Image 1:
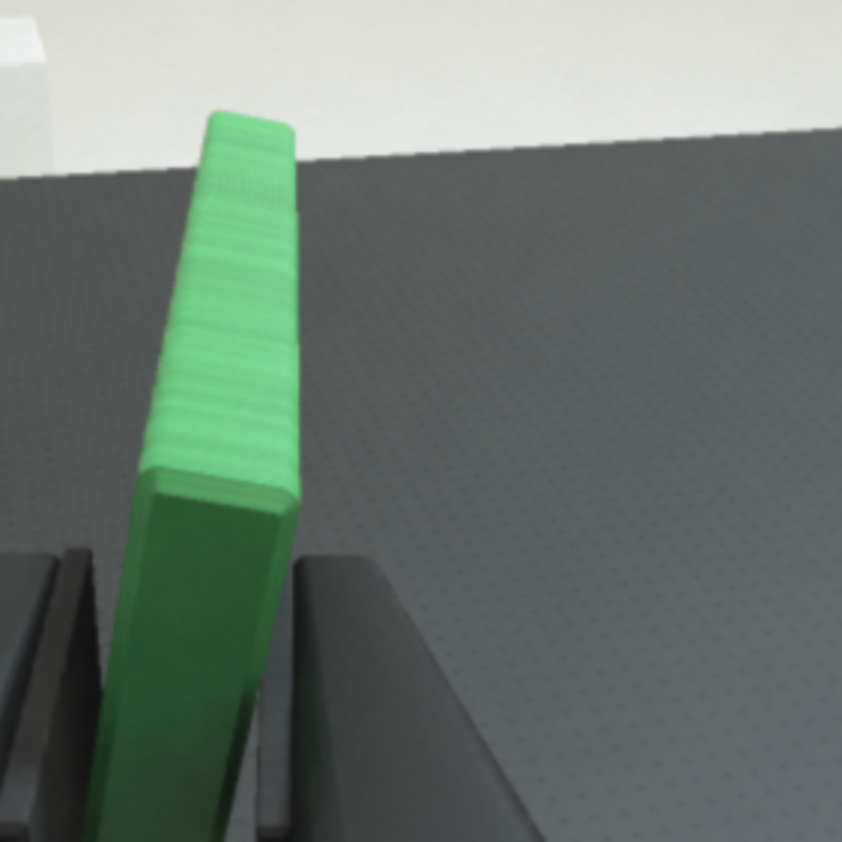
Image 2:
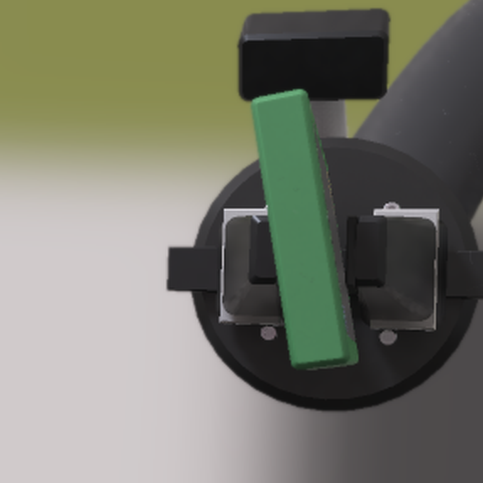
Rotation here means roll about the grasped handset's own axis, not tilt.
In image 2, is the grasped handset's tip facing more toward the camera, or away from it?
Toward
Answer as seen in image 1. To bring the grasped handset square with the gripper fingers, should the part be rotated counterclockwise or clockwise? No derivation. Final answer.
Counterclockwise
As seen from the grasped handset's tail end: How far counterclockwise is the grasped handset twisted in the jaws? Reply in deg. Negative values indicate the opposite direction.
-10.5
